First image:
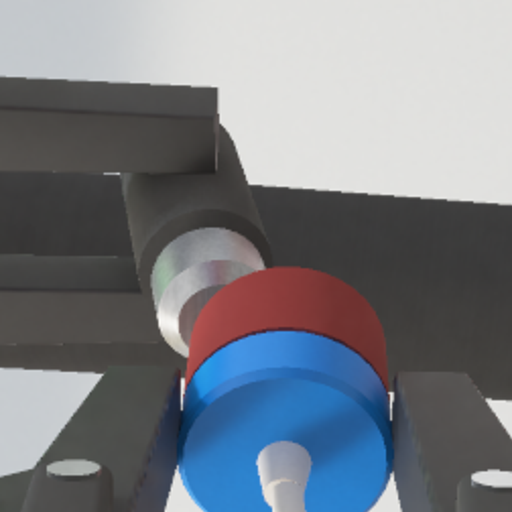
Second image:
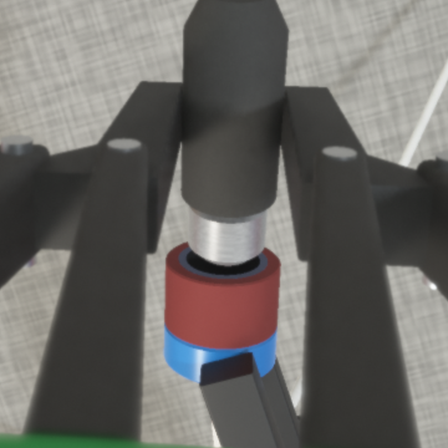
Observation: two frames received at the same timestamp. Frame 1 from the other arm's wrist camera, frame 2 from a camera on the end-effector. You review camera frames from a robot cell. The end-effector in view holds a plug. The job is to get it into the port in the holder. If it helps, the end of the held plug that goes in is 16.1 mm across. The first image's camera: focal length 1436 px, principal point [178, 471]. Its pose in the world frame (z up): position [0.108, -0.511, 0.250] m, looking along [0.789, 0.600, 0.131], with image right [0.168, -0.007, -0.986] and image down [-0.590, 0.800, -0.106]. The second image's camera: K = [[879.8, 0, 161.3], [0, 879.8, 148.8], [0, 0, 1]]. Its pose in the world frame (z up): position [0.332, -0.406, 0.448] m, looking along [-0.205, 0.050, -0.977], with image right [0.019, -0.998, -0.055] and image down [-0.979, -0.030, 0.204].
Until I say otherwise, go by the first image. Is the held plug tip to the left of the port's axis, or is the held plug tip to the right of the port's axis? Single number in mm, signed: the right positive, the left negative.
-9.3
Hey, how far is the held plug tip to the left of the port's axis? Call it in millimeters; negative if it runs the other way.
+9.3
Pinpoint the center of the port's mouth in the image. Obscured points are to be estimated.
[287, 351]
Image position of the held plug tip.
[219, 321]
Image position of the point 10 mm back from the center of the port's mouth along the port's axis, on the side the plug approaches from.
[288, 312]
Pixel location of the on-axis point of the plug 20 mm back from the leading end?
[200, 250]
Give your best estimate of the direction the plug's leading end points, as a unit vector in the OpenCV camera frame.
[0.11, 0.60, -0.79]
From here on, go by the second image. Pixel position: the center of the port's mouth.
[222, 259]
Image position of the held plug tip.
[226, 249]
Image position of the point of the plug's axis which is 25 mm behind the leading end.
[230, 143]
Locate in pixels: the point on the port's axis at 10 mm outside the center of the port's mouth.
[224, 217]
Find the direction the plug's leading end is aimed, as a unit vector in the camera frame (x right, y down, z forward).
[0.00, 0.88, 0.47]
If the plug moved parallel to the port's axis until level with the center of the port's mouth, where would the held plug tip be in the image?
[224, 277]
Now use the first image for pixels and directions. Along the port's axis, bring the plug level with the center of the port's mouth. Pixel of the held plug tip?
[216, 346]
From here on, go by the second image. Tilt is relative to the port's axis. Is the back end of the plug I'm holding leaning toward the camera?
Yes.
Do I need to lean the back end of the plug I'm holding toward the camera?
No.
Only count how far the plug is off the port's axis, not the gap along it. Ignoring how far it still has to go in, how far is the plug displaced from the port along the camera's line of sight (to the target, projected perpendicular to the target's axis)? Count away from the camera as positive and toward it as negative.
-9.2 mm
